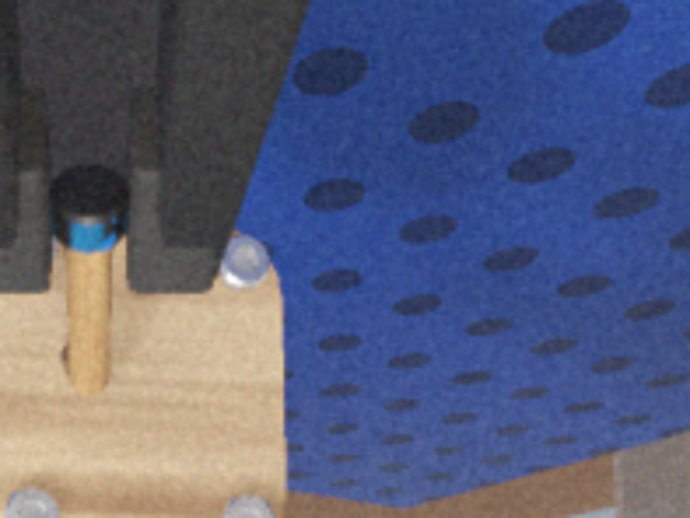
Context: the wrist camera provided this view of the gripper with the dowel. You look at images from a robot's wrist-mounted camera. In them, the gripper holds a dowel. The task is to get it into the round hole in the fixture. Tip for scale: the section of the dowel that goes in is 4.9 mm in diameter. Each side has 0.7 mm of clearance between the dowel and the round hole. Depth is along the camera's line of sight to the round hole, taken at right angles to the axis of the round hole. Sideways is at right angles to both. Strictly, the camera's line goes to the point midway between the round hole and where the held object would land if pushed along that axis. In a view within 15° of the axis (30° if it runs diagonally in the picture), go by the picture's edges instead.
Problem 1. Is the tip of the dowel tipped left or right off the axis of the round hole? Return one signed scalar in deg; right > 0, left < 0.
16
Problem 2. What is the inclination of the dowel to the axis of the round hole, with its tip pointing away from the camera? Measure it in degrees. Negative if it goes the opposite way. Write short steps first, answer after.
Tip at (89, 379)
20 mm back along its center line: (89, 255)
If it were straight, that would be at (123, 310)
The difference has a component of 38.2 px away from the camera
At about 9.12 px/mm, that's 38.2 / 9.12 = 4.2 mm
Its rear end leans asin(4.2 / 20) = 12° that way, so its tip points towards the camera
Final answer: -12
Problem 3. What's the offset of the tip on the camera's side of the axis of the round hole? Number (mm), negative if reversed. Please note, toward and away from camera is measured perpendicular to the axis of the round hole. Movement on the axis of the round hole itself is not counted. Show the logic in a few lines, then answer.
Tip at (89, 379), round hole at (86, 359)
Gap along the axis ≈ 1.8 mm
Pushed straight in, it lands at (86, 385)
Its miss has a component of 22.0 px towards the camera
Scale that way ≈ 7.69 px/mm
Offset = 22.0 / 7.69 = 2.9 mm
Final answer: 2.9
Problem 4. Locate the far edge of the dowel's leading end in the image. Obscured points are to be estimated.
(97, 365)
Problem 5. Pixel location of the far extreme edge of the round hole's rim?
(96, 337)
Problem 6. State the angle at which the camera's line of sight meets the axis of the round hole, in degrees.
24
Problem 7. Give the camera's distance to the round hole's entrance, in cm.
13.3 cm
